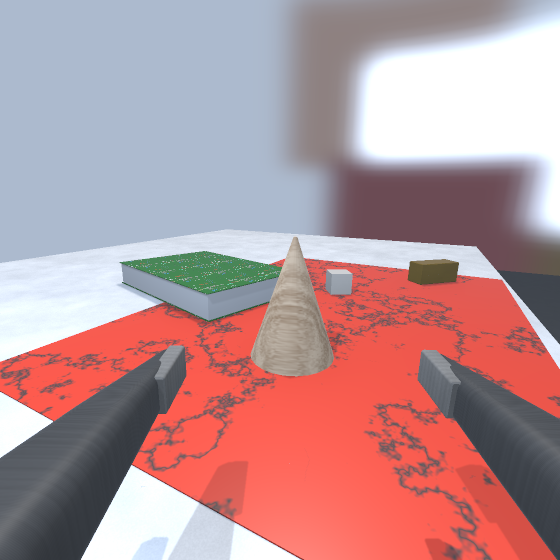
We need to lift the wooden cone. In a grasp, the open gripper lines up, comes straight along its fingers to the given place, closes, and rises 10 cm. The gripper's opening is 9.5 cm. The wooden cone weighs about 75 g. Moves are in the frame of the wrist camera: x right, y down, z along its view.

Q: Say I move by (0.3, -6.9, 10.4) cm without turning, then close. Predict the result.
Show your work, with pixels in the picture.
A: Open fingertips: (231, 231) and (361, 233)
Their height above the table: 10.1 cm
Way in: clear.
Between the pads: nothing. They close 0.5 cm short of it.
Answer: The fingers miss it, and close on air.

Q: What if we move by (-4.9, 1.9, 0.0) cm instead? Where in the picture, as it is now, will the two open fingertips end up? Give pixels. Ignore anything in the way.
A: (65, 407) and (298, 411)

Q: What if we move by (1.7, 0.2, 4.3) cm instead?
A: (239, 344) and (415, 347)

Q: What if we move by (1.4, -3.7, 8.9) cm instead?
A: (244, 273) and (382, 275)

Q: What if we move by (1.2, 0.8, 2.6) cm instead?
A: (226, 363) and (420, 366)

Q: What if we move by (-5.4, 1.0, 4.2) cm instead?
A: (108, 359) and (285, 362)

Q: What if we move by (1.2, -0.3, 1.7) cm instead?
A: (222, 345) and (427, 348)

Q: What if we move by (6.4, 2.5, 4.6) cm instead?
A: (326, 385) and (499, 388)

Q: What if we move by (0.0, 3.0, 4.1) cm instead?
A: (208, 398) and (386, 401)
